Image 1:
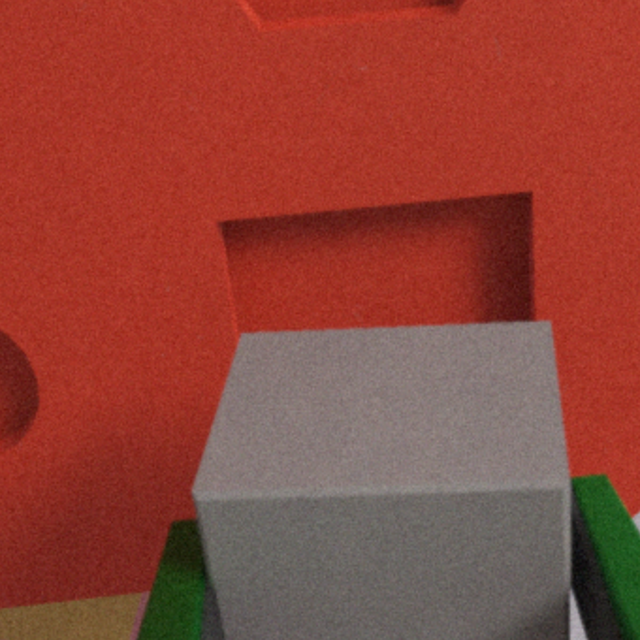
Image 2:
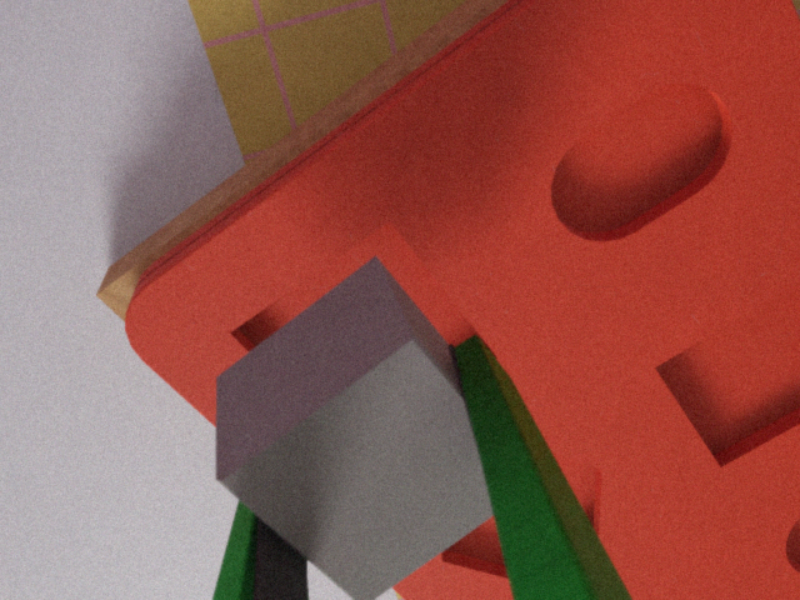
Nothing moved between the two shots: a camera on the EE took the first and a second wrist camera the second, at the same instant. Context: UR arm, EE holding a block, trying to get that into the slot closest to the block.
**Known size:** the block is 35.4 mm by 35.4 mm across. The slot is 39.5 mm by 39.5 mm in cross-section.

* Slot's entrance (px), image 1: (388, 343)
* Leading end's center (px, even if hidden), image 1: (406, 450)
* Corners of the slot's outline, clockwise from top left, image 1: (216, 221), (532, 191), (537, 450), (258, 480)
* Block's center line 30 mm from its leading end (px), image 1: (393, 623)
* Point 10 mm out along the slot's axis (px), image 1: (393, 382)
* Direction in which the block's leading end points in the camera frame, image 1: [0.02, -0.51, 0.86]
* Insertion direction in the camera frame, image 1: [-0.10, -0.49, 0.86]
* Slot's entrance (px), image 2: (367, 346)
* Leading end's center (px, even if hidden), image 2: (355, 381)
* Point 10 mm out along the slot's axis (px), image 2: (371, 373)
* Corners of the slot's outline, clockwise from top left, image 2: (229, 333), (390, 221), (497, 358), (348, 452)
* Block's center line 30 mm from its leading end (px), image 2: (384, 479)
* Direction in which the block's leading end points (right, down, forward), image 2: [-0.20, -0.41, 0.89]
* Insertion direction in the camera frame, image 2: [-0.10, -0.49, 0.86]
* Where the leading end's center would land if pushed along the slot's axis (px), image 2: (350, 331)
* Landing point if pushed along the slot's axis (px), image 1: (395, 375)
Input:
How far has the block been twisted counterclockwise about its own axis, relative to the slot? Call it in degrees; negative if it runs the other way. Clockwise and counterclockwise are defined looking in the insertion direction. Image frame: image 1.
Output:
0
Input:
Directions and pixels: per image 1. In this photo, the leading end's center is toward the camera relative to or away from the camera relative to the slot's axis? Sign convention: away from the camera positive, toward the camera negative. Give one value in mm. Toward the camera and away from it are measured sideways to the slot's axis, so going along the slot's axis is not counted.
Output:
5.1
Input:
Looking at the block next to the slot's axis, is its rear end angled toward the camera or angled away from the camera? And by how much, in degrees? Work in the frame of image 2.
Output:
Toward, 4 degrees
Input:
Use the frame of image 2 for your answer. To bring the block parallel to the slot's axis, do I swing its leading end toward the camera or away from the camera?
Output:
Toward
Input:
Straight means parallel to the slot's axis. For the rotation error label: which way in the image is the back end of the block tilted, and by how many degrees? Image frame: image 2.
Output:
Right, 6°
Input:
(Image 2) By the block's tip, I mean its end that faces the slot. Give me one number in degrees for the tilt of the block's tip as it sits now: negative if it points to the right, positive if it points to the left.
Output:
+6°
